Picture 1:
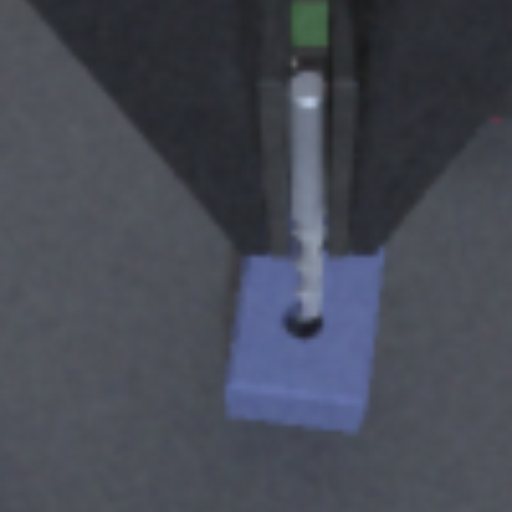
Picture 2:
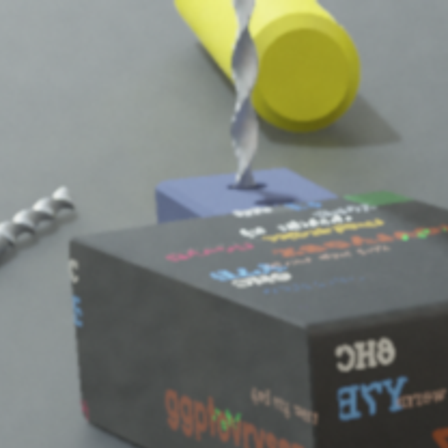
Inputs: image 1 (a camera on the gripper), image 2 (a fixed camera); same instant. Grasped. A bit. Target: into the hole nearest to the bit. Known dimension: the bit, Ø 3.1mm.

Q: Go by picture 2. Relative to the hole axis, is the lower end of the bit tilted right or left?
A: Left

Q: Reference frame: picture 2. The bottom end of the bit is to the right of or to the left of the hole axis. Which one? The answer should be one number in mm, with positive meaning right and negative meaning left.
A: 0

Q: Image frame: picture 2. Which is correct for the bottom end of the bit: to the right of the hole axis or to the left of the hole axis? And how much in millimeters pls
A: 0 mm

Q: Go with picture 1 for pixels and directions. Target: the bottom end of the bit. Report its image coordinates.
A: (308, 314)

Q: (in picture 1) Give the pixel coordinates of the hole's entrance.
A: (303, 319)

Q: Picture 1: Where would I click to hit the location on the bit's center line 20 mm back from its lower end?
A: (308, 242)

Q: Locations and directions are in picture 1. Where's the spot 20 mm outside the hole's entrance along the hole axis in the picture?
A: (311, 257)

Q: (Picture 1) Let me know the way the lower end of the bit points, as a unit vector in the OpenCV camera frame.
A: [0.00, 0.36, 0.93]

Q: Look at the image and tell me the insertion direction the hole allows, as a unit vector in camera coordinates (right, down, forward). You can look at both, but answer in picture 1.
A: [-0.04, 0.32, 0.95]

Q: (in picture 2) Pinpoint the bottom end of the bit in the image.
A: (245, 185)

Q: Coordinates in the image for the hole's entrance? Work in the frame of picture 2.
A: (247, 186)

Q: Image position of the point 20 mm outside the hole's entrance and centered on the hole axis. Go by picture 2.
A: (236, 4)

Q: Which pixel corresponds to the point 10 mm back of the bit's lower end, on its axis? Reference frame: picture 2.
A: (244, 95)

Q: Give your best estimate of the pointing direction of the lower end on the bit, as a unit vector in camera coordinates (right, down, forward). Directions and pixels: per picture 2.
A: [-0.02, 0.93, 0.37]

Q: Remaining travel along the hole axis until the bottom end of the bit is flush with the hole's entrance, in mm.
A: 0 mm

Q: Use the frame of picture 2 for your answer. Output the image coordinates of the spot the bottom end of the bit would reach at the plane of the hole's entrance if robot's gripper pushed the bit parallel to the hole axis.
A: (245, 187)

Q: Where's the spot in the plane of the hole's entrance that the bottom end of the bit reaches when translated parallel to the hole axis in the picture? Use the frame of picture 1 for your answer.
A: (308, 314)
